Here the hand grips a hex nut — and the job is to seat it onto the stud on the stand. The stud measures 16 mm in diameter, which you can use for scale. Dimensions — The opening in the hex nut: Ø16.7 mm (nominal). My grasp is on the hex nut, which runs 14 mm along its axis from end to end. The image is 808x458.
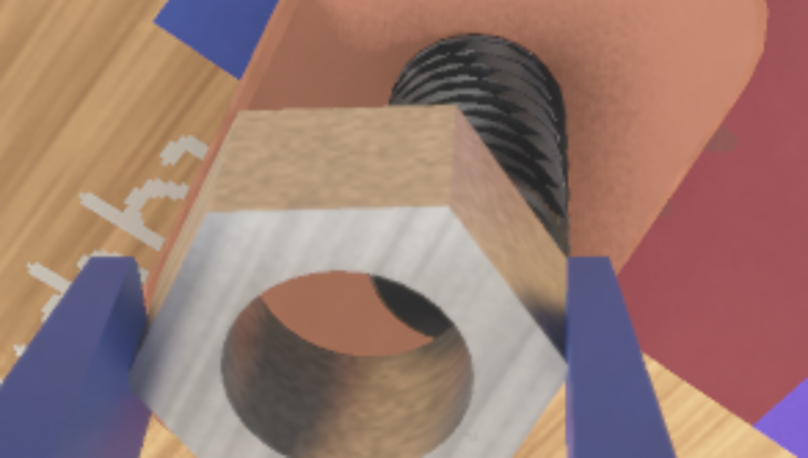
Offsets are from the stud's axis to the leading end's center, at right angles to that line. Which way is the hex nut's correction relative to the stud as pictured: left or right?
Right
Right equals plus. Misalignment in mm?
-7.6 mm
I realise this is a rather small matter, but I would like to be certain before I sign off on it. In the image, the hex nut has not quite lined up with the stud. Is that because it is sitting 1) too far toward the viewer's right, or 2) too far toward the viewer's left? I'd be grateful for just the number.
2
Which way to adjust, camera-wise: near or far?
Far.
